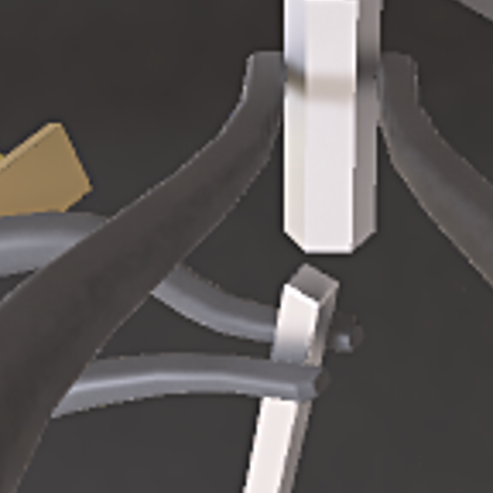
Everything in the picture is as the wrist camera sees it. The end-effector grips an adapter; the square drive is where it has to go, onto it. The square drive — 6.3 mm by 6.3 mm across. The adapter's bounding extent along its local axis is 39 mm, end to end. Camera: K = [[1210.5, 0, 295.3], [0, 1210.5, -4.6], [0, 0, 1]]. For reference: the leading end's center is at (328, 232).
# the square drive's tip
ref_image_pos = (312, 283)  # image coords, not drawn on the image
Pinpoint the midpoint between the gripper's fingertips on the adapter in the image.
(331, 61)

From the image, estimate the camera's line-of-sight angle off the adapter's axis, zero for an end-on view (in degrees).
60.4°

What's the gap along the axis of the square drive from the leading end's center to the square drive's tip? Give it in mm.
7.7 mm

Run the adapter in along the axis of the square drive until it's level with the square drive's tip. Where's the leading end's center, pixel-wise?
(321, 267)

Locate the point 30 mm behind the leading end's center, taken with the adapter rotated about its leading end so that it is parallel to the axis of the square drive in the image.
(361, 79)

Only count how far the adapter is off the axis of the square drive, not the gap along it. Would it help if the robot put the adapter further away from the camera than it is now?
No

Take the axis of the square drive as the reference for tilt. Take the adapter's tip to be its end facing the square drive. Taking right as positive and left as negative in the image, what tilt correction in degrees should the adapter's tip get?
-9.9°

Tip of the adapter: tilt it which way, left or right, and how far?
9.9° to the left

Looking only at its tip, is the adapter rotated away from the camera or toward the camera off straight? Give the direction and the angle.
Toward the camera, 16.6°

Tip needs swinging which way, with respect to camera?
Away from the camera.
